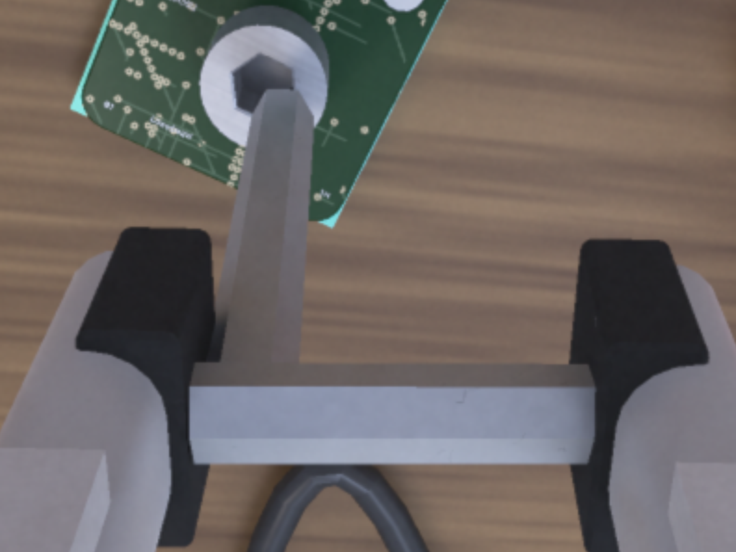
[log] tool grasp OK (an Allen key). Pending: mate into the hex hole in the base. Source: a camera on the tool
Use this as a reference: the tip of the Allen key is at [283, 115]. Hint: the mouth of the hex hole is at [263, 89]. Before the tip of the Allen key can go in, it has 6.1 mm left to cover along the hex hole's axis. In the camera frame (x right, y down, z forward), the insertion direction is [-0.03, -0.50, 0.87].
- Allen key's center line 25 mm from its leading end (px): [274, 184]
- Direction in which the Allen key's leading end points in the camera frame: [-0.05, -0.49, 0.87]
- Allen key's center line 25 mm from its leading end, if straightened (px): [269, 186]
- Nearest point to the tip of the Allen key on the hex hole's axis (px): [260, 103]
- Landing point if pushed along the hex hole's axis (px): [285, 100]
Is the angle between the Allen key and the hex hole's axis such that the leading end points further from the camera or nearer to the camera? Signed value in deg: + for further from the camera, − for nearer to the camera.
1
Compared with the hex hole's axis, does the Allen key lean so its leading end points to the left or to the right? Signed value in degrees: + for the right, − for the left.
-1
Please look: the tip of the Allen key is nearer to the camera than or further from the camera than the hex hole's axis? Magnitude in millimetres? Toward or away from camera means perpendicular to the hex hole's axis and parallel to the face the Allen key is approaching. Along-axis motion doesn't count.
0.7 mm further
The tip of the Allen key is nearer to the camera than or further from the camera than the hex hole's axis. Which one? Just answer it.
Further
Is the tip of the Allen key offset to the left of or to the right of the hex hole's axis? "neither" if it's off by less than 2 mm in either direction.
Right
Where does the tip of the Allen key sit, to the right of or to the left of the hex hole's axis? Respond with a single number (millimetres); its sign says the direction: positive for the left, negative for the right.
-3.0
